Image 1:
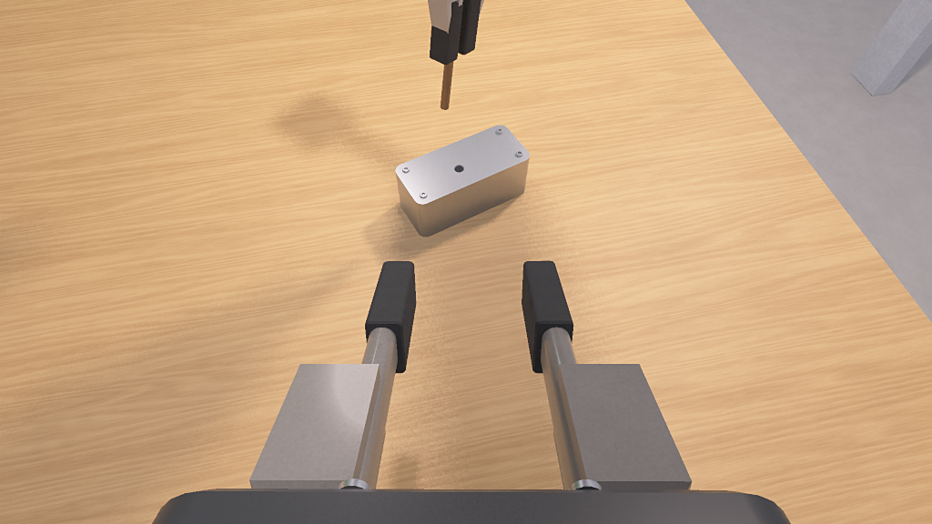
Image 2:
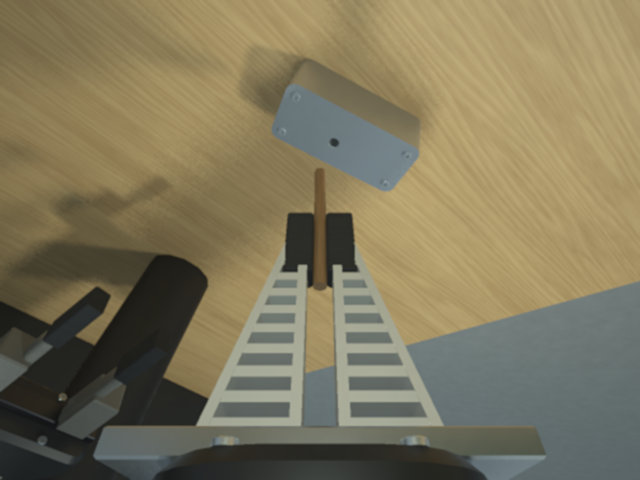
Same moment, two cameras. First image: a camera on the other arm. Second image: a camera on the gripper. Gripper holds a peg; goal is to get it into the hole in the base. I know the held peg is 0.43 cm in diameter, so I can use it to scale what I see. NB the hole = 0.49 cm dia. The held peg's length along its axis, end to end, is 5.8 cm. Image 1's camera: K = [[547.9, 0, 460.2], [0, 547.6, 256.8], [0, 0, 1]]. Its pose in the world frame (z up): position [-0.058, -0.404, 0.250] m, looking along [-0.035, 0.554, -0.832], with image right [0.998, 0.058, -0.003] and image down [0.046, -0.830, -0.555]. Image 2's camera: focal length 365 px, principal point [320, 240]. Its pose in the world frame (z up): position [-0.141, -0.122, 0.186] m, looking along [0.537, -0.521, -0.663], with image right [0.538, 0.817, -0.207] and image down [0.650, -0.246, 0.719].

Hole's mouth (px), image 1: [459, 168]
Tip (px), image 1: [444, 107]
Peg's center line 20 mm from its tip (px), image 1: [448, 69]
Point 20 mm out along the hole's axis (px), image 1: [458, 141]
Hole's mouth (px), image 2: [333, 143]
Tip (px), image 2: [320, 172]
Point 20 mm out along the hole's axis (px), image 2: [325, 166]
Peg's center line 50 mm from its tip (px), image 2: [320, 265]
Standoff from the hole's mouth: 36.9 mm
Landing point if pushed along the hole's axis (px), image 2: [335, 126]
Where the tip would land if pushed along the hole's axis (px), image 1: [446, 160]
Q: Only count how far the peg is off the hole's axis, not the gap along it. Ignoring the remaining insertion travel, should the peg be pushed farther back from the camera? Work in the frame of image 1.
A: No.
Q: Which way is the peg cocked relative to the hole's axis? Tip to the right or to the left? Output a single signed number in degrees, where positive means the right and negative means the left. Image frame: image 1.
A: -6.6
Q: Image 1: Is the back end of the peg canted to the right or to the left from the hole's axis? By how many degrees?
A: Right, 6.6 degrees
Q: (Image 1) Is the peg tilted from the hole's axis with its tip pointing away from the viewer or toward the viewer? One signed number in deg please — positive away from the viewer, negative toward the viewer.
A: -10.0
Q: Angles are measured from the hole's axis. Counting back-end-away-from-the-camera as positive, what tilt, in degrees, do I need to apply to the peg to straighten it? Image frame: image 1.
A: -10.0 degrees
